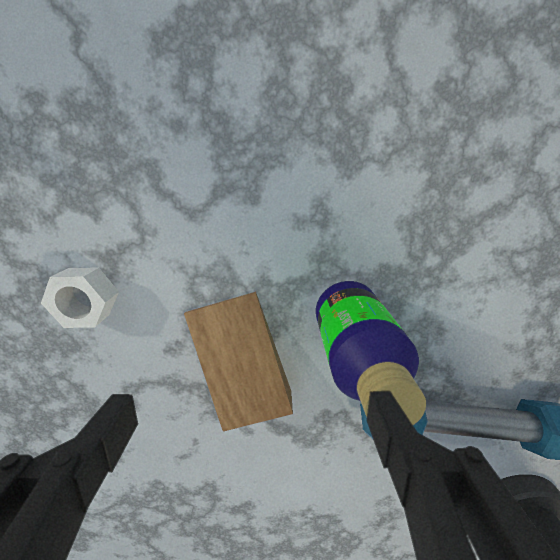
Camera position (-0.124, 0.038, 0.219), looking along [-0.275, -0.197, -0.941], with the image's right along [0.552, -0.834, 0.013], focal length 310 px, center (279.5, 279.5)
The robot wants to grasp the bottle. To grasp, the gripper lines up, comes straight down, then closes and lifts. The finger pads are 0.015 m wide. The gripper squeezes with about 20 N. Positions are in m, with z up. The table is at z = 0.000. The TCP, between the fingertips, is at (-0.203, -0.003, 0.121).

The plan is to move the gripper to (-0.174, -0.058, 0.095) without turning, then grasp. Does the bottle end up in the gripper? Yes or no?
Yes

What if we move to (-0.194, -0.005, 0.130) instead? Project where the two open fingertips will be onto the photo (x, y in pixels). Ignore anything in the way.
(142, 412) and (394, 408)

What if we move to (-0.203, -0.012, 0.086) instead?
(182, 365) and (361, 362)
